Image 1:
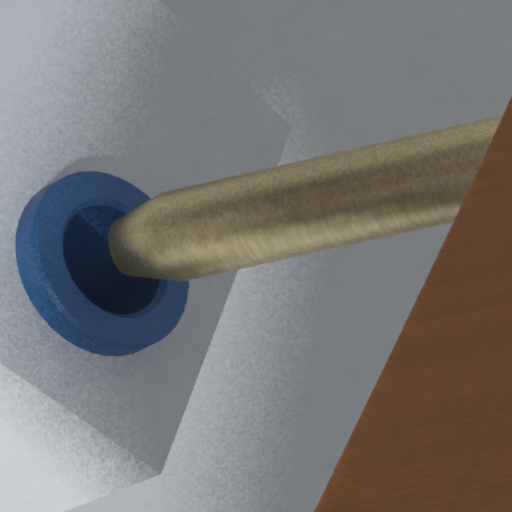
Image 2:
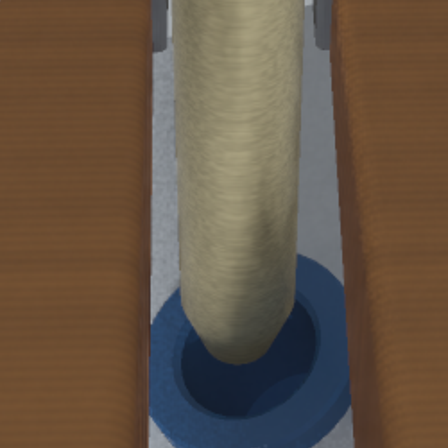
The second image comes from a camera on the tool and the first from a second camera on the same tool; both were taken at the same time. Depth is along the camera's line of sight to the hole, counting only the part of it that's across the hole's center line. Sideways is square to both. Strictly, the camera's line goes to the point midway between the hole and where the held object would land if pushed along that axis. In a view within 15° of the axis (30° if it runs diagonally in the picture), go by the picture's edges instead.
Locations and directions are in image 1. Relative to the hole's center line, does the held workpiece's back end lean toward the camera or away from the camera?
away

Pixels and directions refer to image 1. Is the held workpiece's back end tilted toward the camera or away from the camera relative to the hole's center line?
away

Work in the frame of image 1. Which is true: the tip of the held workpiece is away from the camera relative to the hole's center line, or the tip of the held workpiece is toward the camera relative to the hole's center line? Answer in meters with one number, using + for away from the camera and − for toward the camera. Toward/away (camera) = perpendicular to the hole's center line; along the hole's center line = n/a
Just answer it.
0.0004

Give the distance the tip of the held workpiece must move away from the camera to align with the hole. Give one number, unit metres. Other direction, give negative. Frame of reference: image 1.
-0.0004

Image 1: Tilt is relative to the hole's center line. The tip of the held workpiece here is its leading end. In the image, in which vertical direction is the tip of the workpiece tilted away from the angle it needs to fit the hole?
Up

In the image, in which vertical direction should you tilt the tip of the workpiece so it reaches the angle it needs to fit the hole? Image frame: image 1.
Down

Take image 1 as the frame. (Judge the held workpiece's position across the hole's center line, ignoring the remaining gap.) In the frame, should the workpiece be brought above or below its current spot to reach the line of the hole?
Below
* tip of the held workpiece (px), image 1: [124, 247]
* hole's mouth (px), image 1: [117, 257]
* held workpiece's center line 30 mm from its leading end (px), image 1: [381, 190]
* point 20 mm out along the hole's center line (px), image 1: [246, 193]
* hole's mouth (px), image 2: [245, 347]
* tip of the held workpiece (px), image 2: [237, 335]
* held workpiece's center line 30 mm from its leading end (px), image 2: [237, 105]
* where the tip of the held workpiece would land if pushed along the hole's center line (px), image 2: [242, 342]
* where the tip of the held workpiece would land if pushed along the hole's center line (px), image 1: [116, 251]

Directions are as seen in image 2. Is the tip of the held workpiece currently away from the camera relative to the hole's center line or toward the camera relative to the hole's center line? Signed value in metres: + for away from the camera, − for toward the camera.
0.0007

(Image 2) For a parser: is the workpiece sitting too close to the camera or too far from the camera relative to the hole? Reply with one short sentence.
It is too far from the camera.
